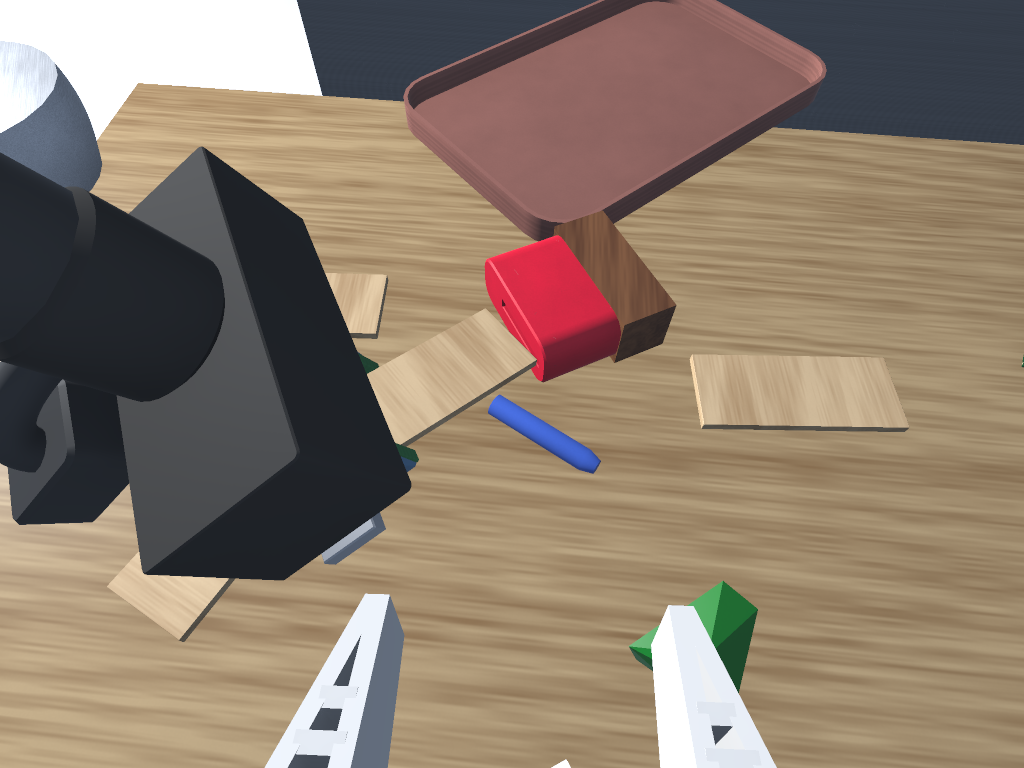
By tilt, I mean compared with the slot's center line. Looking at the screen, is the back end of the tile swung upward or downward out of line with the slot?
downward
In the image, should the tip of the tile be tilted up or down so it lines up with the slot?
down
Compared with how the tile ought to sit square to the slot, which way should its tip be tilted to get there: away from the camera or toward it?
Toward it
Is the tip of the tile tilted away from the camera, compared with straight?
Yes
